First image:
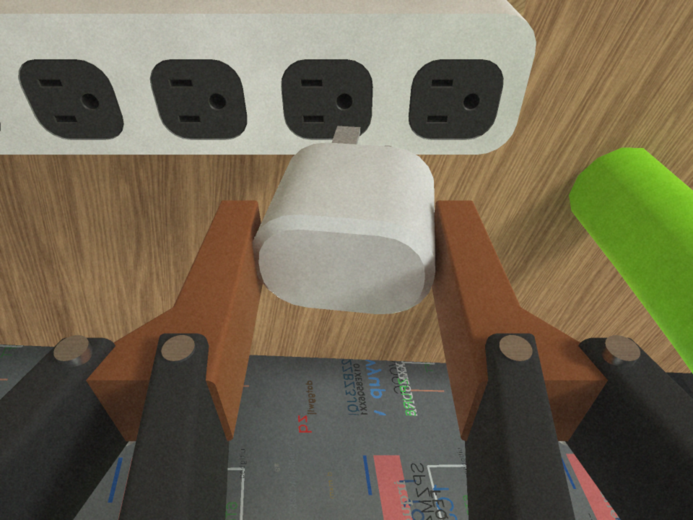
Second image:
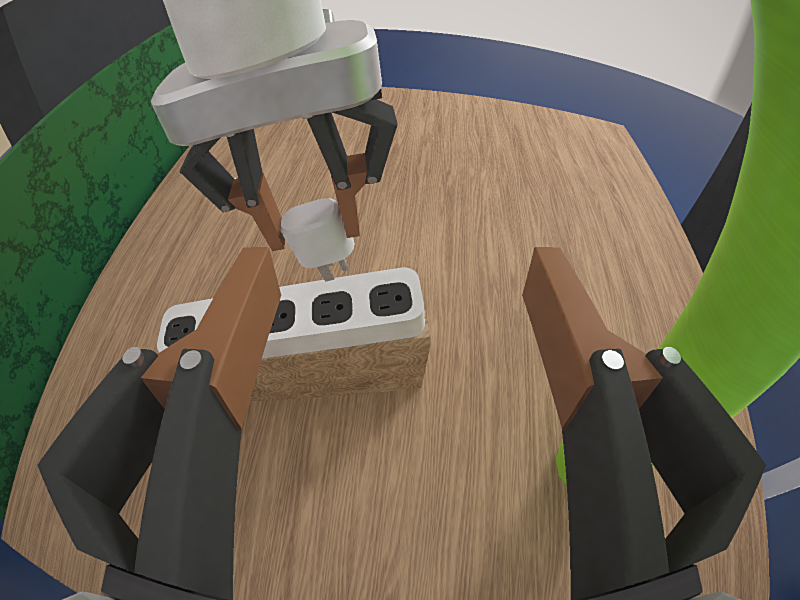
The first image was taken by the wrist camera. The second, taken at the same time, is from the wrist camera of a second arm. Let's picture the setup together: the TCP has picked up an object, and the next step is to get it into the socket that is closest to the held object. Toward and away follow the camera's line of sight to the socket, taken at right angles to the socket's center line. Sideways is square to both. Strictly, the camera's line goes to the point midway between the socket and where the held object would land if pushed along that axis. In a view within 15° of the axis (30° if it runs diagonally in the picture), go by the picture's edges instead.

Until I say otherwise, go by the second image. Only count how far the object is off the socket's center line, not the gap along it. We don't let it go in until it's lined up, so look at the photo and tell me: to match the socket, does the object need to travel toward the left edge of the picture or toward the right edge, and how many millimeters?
Toward the left edge, 13 mm
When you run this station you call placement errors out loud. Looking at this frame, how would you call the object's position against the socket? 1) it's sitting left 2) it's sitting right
2
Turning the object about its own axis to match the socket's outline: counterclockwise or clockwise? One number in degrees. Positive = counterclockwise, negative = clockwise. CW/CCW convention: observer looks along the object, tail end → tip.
0
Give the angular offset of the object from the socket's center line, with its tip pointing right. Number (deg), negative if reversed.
7
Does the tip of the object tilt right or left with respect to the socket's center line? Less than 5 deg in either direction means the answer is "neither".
right
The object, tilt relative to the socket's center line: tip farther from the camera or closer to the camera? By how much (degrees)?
closer, 4 deg
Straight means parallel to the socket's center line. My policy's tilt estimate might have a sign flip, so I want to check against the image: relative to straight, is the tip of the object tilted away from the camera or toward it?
The tip is tilted toward the camera.
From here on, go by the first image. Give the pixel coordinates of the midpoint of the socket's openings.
[327, 101]
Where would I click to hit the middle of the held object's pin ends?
[367, 151]
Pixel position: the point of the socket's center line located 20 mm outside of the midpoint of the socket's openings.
[325, 128]
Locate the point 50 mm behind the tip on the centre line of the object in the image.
[342, 266]
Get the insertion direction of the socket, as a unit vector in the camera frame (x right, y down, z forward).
[0.00, -0.67, 0.74]
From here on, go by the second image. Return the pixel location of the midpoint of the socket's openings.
[331, 307]
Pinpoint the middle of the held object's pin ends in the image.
[337, 271]
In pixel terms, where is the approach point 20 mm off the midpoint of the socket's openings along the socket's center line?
[325, 292]
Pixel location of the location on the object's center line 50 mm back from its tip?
[308, 216]
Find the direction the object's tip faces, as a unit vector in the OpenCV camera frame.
[0.21, 0.57, 0.79]
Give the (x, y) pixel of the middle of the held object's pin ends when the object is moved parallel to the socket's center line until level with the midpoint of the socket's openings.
[348, 302]
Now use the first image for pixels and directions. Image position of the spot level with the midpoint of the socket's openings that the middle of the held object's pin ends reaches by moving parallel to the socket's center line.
[363, 95]
